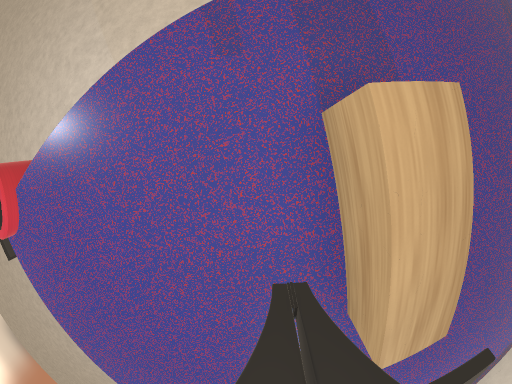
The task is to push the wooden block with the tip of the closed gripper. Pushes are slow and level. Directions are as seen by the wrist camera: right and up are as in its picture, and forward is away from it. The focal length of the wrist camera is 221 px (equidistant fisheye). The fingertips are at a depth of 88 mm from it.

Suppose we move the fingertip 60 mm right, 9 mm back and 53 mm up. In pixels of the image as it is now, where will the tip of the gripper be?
[422, 165]

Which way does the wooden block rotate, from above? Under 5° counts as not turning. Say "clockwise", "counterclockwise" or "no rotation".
clockwise
